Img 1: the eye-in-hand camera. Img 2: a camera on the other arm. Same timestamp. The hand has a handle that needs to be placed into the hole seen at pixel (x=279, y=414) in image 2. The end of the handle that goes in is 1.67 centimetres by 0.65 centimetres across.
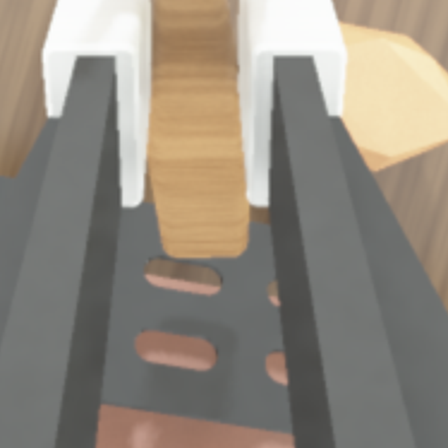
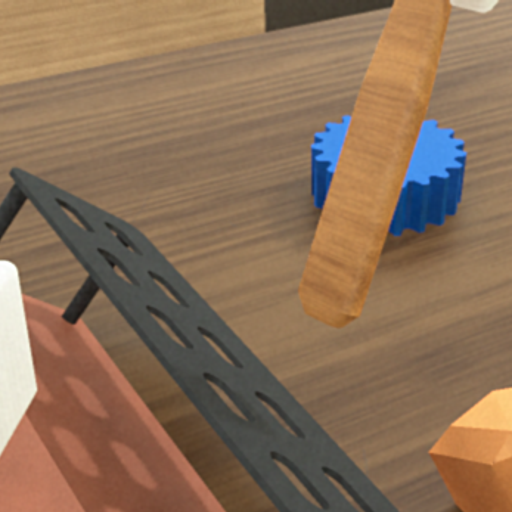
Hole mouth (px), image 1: (183, 274)
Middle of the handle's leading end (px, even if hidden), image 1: (205, 247)
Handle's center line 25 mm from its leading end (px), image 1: (202, 202)
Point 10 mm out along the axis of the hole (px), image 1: (192, 251)
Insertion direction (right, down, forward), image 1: [-0.21, 0.67, 0.71]
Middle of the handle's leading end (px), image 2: (323, 320)
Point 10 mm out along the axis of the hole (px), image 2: (305, 380)
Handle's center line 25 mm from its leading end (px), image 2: (357, 210)
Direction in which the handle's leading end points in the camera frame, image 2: [-0.30, 0.93, 0.22]
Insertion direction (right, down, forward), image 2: [-0.59, 0.79, 0.17]
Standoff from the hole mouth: 24.5 mm
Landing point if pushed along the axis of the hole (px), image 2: (258, 407)
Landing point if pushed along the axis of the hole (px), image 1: (181, 305)

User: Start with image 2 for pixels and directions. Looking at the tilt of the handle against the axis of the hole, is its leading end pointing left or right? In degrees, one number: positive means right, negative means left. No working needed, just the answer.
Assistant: 18

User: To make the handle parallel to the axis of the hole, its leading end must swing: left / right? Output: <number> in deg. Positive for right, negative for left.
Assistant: -18

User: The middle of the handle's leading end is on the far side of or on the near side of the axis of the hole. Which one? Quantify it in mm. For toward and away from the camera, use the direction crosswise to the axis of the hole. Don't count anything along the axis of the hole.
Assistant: 5.9 mm to the near side

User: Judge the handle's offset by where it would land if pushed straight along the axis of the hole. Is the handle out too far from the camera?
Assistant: No

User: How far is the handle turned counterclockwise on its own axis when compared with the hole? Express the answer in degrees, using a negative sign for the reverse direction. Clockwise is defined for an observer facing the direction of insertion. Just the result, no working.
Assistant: 6

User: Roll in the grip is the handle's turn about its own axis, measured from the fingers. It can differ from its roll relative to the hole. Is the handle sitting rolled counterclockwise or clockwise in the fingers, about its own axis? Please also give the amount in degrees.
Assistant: 0°

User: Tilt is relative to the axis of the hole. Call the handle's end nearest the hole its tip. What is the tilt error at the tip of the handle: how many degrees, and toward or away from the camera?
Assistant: 3° away from the camera

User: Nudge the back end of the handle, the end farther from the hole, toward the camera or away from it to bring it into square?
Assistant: Away from it

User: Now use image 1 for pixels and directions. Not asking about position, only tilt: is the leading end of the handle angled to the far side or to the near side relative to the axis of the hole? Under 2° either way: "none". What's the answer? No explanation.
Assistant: Far side

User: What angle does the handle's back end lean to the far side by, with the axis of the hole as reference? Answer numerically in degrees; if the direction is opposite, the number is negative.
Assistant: -17
